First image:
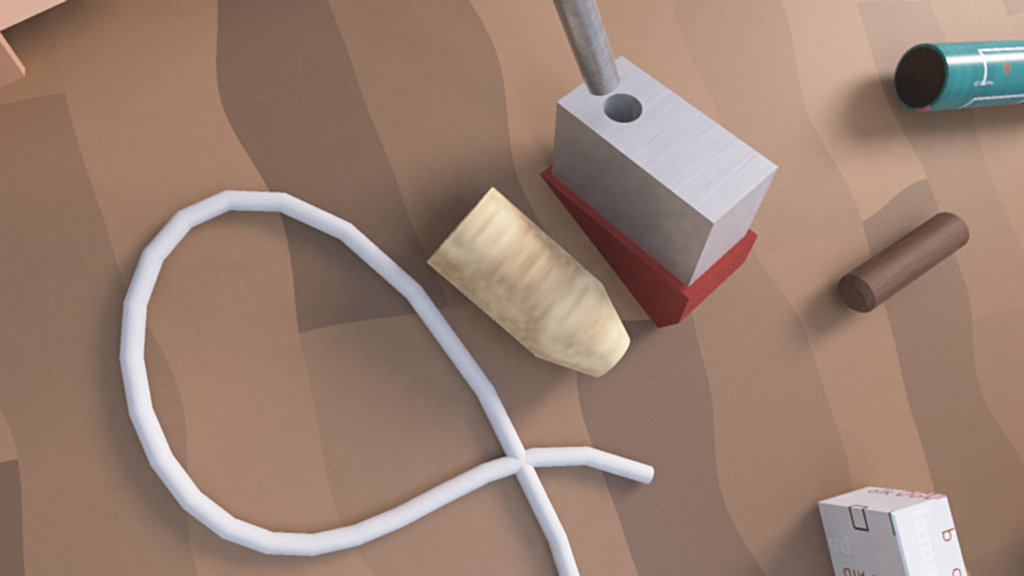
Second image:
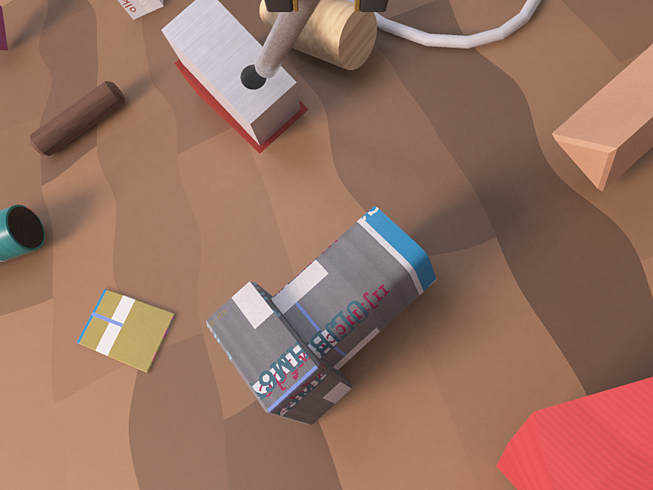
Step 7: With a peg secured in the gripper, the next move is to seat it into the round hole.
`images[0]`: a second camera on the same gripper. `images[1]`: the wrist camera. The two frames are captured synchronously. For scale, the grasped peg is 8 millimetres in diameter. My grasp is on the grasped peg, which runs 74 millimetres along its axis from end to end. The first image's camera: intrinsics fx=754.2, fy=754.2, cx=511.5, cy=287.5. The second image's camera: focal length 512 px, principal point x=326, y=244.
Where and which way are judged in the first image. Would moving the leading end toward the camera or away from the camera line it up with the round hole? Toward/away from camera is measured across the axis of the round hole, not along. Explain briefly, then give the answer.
The first image: leading end at x=603, y=82, round hole at x=622, y=108
The second image: leading end at x=266, y=67, round hole at x=253, y=77
Let g be the gap along the axis, d the offset away from the first image's camera, and s the offset to the right in the first image
s ≈ -5.5 mm
In the first image it looks 5.0 mm out along the axis: 0.69 g + 0.72 d + 0.02 s = 5.0
In the second image it looks 1.8 mm out along the axis: 0.41 g - 0.79 d + 0.45 s = 1.8
Solving: g = 8.5 mm, d = -1.0 mm
Final answer: away

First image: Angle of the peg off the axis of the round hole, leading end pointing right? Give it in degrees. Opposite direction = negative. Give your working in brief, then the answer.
Leading end at x=603, y=82
20 mm back along its center line: x=579, y=16
If it were straight, that would be at x=613, y=11
The difference has a component of 32.1 px left
At about 4.83 px/mm, that's 32.1 / 4.83 = 6.6 mm
Its back end leans asin(6.6 / 20) = 19° that way, so its leading end points right
Final answer: 19

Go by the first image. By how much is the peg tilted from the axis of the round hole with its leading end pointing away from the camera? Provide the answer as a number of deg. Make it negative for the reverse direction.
5
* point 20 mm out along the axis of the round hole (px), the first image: x=634, y=43
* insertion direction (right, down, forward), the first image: [0.00, 0.50, 0.87]
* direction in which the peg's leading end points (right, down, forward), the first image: [0.34, 0.45, 0.82]
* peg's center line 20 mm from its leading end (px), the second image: x=281, y=39
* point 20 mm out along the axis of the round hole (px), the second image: x=244, y=51
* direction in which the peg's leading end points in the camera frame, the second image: [-0.34, 0.10, 0.94]
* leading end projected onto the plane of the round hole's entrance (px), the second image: x=268, y=77
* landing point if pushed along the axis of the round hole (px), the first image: x=599, y=108

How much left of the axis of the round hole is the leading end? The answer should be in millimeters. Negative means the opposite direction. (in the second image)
-5.3

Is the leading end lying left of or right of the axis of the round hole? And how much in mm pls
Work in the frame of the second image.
right, 5.3 mm
